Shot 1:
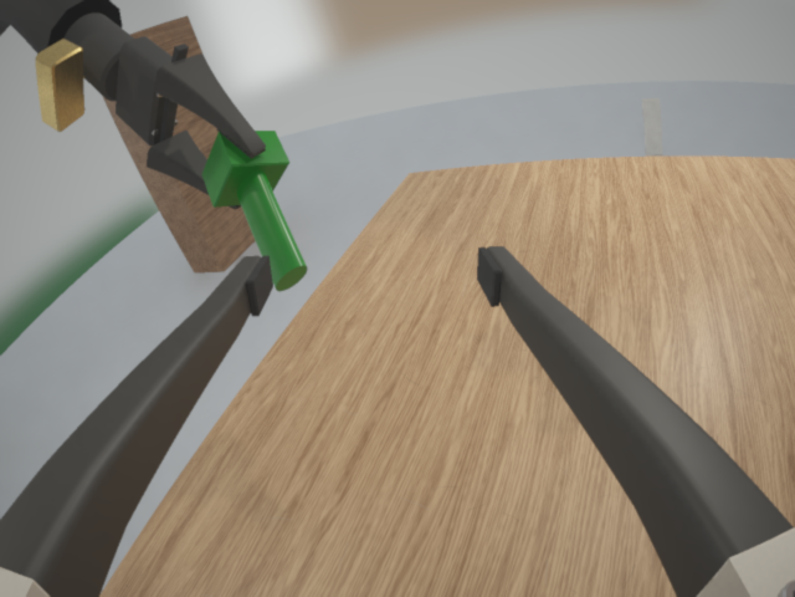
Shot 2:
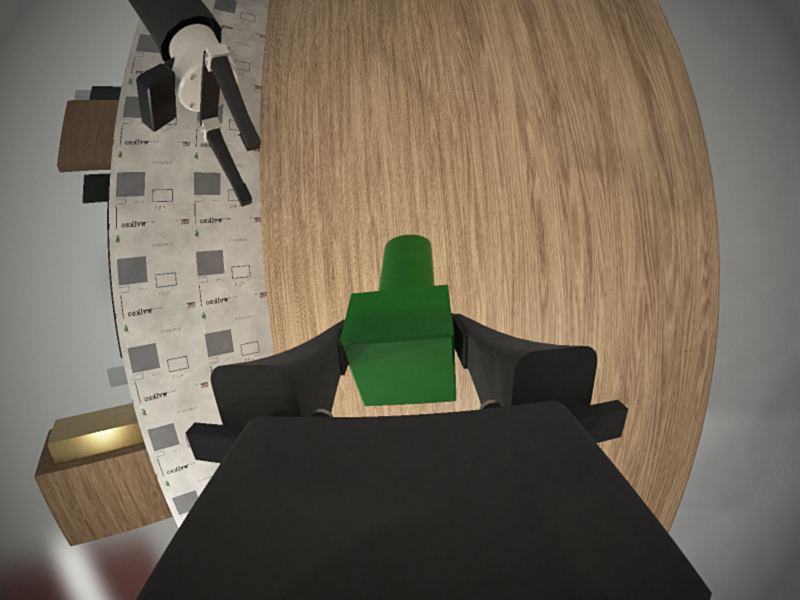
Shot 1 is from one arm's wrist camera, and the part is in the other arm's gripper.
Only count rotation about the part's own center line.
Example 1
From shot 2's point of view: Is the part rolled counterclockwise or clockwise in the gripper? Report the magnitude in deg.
counterclockwise, 6 degrees
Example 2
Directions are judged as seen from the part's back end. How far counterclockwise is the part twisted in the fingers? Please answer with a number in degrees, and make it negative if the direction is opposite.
6
